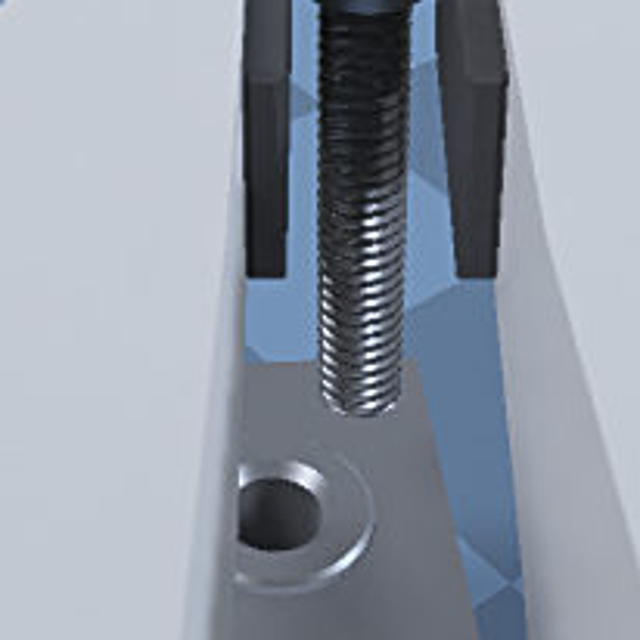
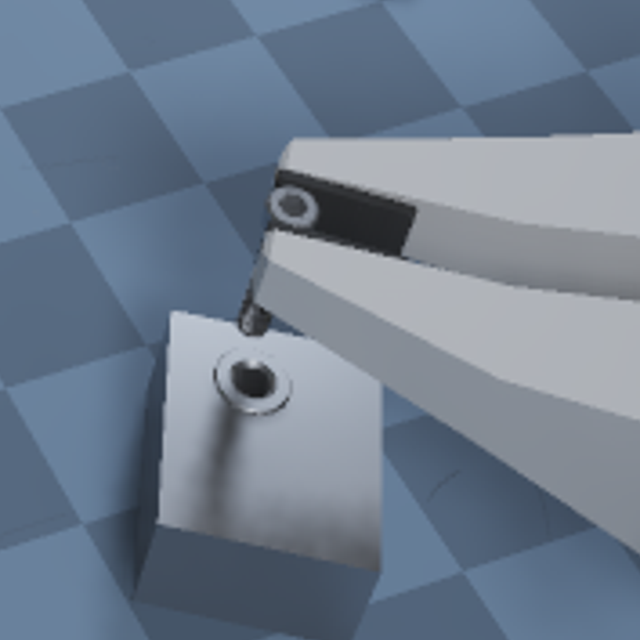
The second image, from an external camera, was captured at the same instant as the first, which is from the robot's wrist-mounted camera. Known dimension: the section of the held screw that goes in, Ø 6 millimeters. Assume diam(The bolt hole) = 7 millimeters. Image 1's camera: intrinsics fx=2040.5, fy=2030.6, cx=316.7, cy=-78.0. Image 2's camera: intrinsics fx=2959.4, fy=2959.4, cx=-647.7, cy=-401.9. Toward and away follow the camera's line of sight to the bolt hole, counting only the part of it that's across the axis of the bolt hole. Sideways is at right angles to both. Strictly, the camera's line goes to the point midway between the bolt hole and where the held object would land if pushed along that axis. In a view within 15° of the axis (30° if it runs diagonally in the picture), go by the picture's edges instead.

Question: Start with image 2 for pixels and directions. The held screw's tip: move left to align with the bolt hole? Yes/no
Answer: no

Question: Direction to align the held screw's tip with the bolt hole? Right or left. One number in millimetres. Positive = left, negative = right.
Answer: -3.3

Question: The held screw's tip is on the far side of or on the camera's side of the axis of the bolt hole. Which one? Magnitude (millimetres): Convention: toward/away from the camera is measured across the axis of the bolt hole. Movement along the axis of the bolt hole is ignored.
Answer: 5.2 mm to the far side

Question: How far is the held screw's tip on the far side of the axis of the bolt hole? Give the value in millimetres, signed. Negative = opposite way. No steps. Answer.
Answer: 5.2

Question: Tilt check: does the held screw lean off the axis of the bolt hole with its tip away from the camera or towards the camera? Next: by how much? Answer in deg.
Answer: 3° away

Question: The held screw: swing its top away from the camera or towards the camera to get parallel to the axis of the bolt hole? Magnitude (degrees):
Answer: 3° away
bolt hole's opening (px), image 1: (274, 504)
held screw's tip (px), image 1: (359, 391)
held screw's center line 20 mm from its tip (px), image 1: (362, 161)
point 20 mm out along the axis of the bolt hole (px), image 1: (287, 287)
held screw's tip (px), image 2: (251, 325)
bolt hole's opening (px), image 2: (253, 379)
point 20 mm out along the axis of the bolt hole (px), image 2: (274, 318)
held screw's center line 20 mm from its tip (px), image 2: (272, 267)
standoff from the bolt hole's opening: 8.5 mm
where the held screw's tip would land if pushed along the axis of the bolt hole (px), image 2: (243, 351)
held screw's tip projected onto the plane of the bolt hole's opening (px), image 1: (352, 479)
